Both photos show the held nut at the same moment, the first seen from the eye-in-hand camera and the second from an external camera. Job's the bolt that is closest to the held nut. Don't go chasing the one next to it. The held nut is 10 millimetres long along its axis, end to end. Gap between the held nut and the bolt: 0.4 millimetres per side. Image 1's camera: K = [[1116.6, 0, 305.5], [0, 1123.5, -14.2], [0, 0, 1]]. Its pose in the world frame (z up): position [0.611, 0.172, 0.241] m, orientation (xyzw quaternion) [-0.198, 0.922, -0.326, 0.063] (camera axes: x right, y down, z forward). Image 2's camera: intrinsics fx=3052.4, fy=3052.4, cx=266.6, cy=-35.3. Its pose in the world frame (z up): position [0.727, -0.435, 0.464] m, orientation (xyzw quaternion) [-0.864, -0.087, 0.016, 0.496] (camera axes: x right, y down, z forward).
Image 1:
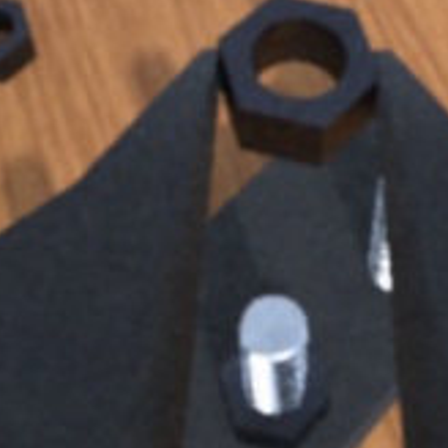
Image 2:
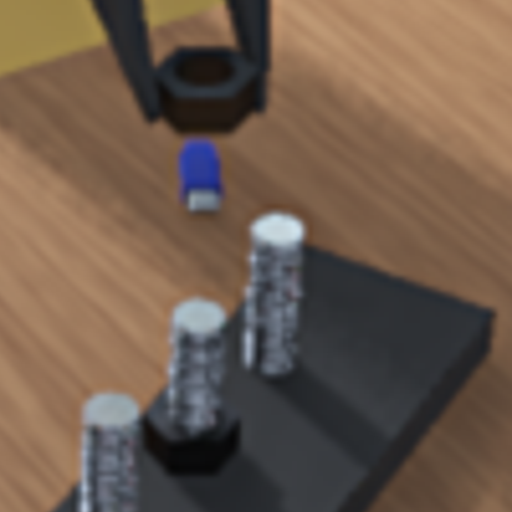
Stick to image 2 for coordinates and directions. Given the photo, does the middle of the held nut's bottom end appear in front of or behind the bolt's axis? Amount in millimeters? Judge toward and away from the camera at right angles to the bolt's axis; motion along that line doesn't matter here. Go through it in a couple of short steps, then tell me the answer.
Image 2: bottom at (204, 111), bolt at (198, 315)
Image 1: bottom at (295, 100), bolt at (273, 325)
Let g be the gap along the axis, d the offset away from image 2's camera, and s the offset to the right in image 2
s ≈ -1.4 mm
In image 2 it looks 42.6 mm out along the axis: 0.8 g + 0.6 d = 42.6
In image 1 it looks 29.4 mm out along the axis: 0.37 g - 0.88 d + 0.28 s = 29.4
Solving: g = 59.8 mm, d = -8.7 mm
So: 8.7 mm in front
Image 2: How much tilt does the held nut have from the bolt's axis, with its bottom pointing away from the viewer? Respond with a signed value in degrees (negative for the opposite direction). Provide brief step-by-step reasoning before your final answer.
If it were straight, the held nut would be seen about 57° from end-on
It's seen about 56° from end-on
Its rear end leans 57 - 56 = 1° toward the viewer, so its bottom points away from the viewer
So: 1
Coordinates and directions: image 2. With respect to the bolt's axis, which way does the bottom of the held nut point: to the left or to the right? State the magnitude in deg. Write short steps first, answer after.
Bottom at (204, 111)
10 mm back along its center line: (204, 71)
If it were straight, that would be at (206, 70)
The difference has a component of 2.0 px to the left
At about 4.8 px/mm, that's 2.0 / 4.8 = 0.4 mm
Its rear end leans asin(0.4 / 10) = 2° that way, so its bottom points to the right
So: 2° right
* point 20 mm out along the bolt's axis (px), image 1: (271, 277)
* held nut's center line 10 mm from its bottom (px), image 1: (299, 57)
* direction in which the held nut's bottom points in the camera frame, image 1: [-0.06, 0.63, 0.77]
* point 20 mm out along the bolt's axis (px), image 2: (203, 242)
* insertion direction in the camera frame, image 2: [-0.06, 0.86, 0.51]
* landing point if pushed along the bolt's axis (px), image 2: (191, 338)
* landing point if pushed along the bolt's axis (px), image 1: (293, 284)
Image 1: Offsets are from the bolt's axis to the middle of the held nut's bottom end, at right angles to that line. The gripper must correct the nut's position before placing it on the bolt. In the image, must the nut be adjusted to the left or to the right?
To the left
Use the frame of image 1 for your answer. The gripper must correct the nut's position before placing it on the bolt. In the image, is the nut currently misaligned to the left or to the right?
To the right
